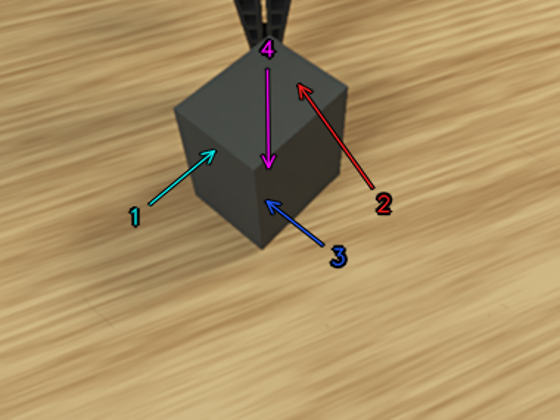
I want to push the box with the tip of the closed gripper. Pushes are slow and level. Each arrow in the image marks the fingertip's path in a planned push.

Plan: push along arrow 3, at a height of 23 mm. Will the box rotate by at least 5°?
Yes
